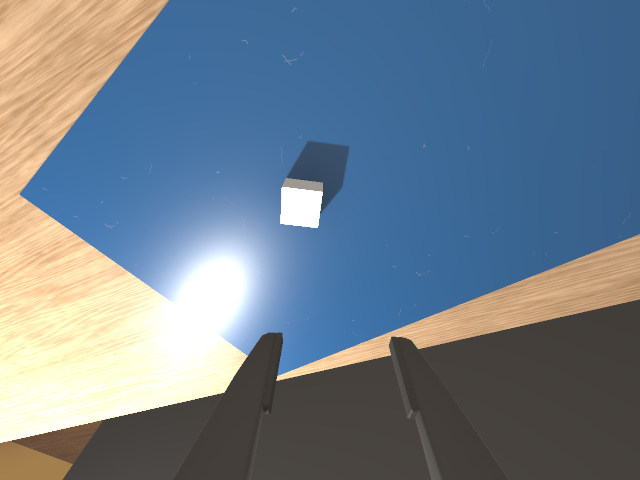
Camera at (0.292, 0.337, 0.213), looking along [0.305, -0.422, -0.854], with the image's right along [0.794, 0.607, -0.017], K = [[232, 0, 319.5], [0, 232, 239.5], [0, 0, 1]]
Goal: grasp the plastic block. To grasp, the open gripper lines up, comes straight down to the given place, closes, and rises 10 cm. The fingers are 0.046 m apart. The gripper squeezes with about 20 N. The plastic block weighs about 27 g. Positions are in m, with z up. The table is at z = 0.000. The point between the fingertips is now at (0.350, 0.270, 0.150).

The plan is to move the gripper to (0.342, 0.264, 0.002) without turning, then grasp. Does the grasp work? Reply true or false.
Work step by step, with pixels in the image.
Open fingertips: (295, 203) and (342, 204)
Their height above the table: 0.002 m
Way in: a finger hits the plastic block at (290, 215).
Answer: false

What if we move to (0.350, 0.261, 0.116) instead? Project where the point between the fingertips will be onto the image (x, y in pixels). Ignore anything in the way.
(323, 294)

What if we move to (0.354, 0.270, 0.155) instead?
(343, 353)

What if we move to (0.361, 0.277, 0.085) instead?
(350, 254)

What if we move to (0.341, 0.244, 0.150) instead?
(285, 358)

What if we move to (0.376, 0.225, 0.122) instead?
(320, 351)

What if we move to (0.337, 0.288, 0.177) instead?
(344, 373)

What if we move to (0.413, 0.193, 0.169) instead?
(337, 474)

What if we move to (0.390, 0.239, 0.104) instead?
(348, 324)
